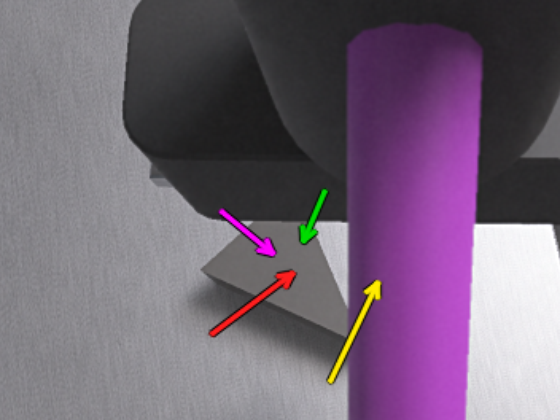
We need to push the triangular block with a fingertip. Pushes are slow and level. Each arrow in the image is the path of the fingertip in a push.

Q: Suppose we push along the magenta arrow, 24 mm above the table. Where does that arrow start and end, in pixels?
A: From (221, 211) to (272, 253)

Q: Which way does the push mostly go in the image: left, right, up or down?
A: right

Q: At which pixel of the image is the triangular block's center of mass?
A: (290, 272)

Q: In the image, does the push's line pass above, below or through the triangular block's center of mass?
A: Through it

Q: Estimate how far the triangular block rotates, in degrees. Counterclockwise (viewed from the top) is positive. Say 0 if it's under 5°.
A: 0
